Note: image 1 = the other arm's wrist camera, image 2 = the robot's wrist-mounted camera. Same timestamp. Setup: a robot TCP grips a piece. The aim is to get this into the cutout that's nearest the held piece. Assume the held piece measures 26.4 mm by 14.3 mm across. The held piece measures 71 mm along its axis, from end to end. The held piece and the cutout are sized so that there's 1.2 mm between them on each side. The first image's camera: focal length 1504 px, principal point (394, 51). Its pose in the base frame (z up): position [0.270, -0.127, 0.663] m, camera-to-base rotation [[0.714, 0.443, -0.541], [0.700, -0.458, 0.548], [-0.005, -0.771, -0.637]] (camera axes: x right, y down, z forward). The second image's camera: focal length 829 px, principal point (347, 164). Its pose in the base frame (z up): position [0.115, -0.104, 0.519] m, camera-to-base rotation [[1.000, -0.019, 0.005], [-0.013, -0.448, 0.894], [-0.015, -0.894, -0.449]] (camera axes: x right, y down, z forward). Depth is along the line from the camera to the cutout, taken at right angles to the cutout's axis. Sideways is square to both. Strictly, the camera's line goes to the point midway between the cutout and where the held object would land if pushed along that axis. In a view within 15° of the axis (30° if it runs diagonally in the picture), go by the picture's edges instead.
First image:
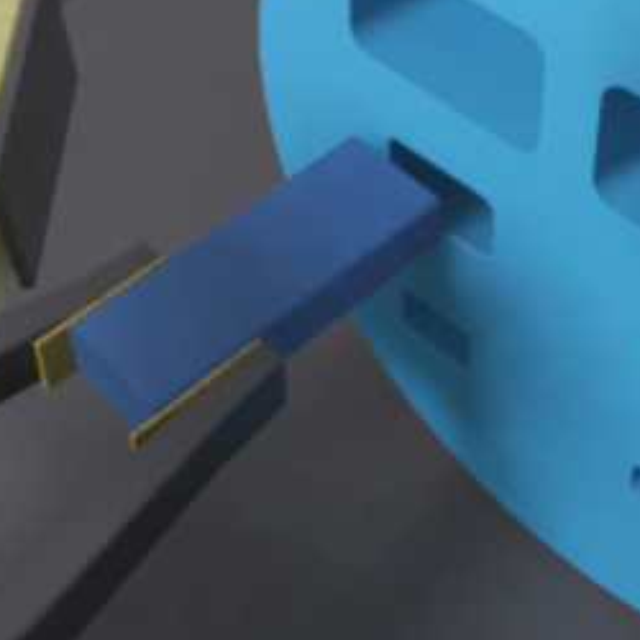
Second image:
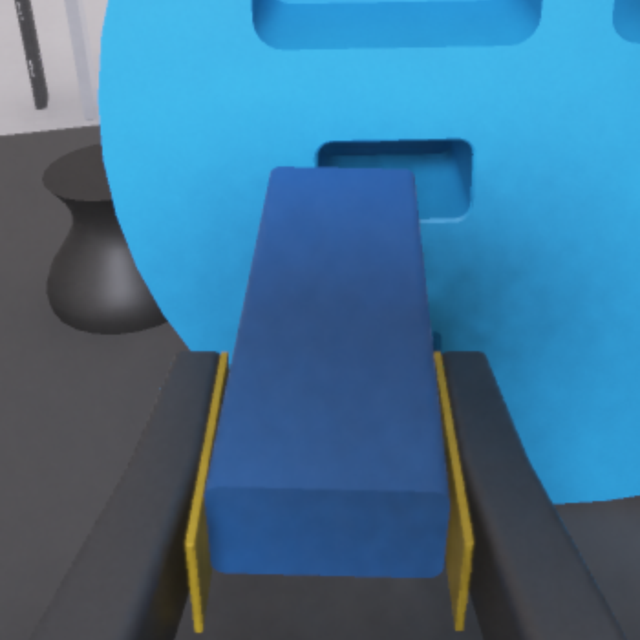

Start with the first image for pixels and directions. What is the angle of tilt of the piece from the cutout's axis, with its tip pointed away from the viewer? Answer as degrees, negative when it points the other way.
-3

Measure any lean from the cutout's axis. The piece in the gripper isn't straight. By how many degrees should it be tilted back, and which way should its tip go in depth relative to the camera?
3°, tip away from the camera

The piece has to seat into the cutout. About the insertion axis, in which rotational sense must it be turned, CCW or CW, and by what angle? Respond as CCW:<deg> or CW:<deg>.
CCW:2

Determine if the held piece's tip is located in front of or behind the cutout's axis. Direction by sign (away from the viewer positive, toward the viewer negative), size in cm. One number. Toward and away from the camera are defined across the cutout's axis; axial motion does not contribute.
0.8

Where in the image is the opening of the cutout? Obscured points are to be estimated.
(438, 198)

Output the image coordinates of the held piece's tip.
(394, 188)

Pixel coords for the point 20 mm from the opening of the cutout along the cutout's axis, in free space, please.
(367, 250)

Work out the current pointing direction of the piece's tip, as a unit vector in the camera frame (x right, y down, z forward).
[0.72, -0.47, 0.51]

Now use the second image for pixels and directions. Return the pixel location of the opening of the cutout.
(395, 182)

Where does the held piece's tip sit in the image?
(341, 201)

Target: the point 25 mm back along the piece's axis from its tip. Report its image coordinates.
(338, 283)

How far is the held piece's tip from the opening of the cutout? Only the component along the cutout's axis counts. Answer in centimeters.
0.2 cm

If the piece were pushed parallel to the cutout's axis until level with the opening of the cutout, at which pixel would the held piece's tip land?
(341, 195)

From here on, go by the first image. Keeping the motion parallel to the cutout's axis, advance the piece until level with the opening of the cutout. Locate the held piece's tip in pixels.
(402, 183)

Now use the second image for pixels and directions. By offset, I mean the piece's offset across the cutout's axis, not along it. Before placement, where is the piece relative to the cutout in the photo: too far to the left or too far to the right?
It's too far to the left.
